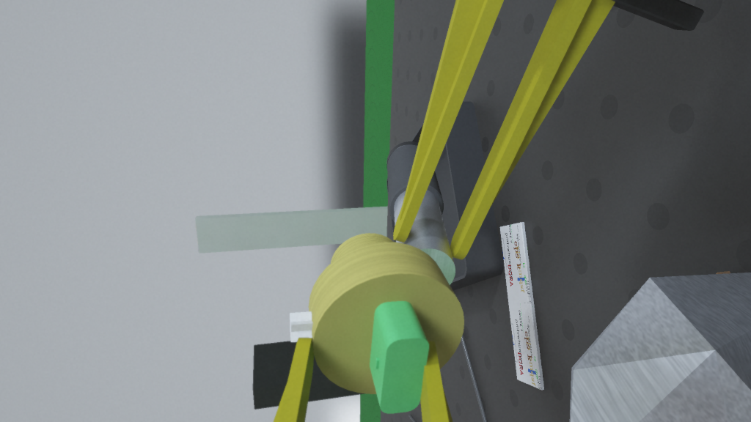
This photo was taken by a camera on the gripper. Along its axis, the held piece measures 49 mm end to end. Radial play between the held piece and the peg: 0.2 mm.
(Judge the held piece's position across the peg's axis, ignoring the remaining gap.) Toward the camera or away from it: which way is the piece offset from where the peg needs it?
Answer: Toward

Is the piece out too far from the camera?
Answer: No

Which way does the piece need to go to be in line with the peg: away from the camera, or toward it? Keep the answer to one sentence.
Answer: It needs to go away from the camera.

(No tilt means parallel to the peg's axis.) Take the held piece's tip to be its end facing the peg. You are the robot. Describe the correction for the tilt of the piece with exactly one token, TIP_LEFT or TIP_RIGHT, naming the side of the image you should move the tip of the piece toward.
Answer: TIP_RIGHT

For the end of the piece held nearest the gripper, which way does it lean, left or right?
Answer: right

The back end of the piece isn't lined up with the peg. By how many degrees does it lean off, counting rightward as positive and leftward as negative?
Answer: +12°

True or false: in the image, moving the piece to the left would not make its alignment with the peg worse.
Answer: False
